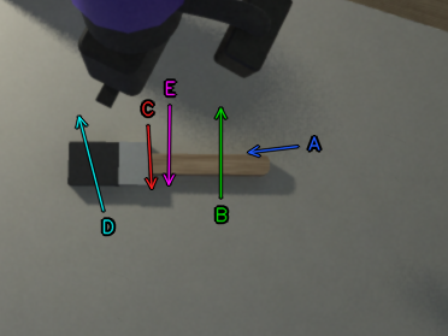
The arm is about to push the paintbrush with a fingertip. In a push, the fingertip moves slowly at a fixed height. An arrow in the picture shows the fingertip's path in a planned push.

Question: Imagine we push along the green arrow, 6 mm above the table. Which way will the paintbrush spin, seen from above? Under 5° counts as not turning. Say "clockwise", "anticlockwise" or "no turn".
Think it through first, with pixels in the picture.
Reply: The push goes from (220, 197) to (220, 108).
In the picture, it goes mostly up.
The center of mass is at (152, 164).
The push's line passes right of the center of mass.
Pushing up, right of the center of mass, turns it counterclockwise.
Answer: anticlockwise
